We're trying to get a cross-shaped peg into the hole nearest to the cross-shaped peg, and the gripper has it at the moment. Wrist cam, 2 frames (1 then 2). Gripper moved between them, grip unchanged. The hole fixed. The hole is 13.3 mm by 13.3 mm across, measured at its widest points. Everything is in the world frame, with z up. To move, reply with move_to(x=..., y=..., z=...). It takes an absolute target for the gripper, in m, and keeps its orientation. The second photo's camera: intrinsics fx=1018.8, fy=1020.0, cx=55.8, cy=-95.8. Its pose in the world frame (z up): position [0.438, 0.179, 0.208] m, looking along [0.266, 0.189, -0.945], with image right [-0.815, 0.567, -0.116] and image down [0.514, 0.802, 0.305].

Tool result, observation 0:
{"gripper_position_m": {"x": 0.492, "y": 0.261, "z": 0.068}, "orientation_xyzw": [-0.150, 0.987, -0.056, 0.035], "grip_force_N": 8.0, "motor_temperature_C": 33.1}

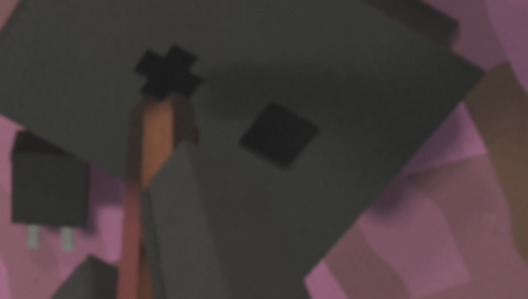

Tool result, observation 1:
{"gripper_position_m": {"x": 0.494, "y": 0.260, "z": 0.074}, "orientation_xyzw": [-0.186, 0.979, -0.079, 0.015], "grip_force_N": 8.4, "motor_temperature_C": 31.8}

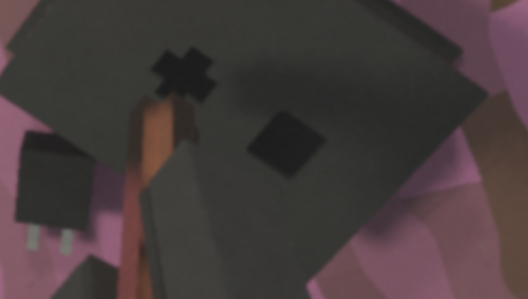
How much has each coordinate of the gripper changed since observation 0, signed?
{"x": 0.002, "y": -0.001, "z": 0.006}
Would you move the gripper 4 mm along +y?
move_to(x=0.494, y=0.264, z=0.074)
